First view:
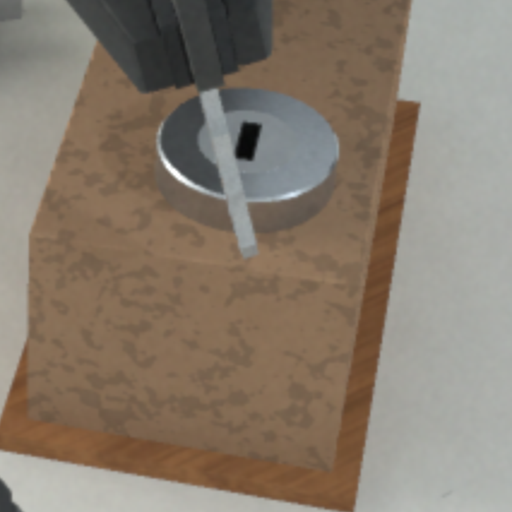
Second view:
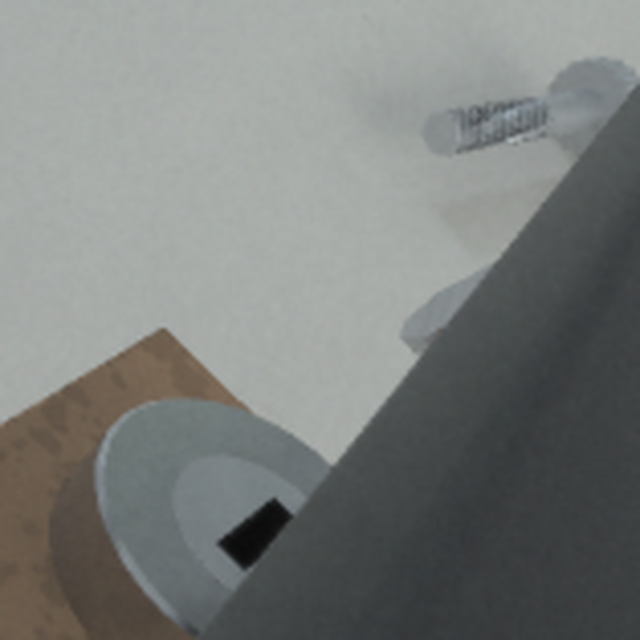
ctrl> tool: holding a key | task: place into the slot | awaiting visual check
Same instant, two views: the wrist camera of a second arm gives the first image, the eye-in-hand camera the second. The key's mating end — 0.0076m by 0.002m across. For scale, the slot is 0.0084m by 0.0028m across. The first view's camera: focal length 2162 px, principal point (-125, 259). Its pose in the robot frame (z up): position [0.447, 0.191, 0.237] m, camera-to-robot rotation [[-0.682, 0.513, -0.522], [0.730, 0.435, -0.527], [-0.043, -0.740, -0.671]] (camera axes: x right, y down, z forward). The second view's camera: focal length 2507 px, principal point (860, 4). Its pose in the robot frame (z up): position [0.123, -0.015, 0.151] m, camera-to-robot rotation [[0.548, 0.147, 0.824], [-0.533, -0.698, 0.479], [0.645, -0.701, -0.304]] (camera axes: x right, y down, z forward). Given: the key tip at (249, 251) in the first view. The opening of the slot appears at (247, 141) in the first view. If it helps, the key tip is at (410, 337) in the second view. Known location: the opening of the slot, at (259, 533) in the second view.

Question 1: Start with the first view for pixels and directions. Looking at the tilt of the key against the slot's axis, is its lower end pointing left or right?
right
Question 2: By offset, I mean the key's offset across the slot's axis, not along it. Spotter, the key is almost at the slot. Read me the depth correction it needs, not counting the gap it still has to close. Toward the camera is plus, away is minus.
-27 mm
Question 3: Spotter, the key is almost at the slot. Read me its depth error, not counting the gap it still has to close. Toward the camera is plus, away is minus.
+27 mm
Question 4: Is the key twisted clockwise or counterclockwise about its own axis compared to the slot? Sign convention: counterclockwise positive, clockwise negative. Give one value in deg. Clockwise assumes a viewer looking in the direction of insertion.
21
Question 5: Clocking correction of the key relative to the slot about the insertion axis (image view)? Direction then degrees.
CW 21 deg
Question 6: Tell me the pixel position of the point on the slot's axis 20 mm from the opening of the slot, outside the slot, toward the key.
(258, 23)
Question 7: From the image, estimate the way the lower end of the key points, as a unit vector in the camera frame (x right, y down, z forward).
[0.29, 0.74, 0.60]
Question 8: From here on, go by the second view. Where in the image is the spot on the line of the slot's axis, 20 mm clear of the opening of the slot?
(431, 343)
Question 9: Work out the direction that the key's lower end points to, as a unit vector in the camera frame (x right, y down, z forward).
[-0.81, 0.50, 0.29]
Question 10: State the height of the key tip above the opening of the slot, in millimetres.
4 mm
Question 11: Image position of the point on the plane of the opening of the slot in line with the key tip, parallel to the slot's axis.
(382, 368)
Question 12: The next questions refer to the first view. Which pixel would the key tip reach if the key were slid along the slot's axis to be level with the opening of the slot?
(247, 272)
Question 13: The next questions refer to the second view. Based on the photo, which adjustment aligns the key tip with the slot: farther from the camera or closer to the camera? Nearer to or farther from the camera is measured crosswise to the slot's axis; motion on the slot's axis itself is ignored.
closer
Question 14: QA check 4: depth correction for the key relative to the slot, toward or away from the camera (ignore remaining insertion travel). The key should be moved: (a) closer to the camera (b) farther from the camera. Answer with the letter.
a
